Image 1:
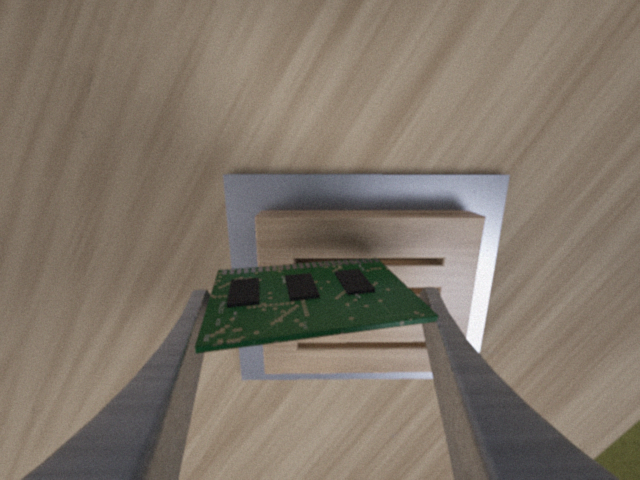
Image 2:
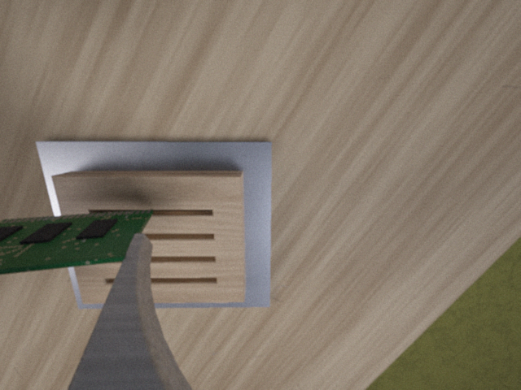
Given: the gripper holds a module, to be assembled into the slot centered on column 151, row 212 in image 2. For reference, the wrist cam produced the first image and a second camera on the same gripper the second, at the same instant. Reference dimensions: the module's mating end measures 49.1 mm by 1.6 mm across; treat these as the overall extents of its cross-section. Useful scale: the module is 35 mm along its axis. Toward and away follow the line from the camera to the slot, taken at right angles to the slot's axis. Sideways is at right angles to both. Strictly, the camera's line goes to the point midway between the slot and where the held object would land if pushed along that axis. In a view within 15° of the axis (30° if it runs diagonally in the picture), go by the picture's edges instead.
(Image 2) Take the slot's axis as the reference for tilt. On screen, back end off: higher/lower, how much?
Lower, 7.8°
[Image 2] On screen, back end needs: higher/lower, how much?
Higher, 7.8°
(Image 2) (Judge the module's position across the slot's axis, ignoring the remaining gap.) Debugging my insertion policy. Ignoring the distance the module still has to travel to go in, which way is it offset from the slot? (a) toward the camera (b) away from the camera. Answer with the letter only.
b
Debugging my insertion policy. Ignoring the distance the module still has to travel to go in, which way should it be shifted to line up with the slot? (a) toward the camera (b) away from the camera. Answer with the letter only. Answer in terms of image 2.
a
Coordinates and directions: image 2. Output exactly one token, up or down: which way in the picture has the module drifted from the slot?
up
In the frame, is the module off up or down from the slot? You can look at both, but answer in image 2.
up
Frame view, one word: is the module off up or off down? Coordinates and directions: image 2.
up
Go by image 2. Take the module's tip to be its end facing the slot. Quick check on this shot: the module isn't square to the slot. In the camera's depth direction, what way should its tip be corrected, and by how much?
Toward the camera, 9.0°
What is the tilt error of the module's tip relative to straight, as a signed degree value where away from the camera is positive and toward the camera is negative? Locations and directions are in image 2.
+9.0°
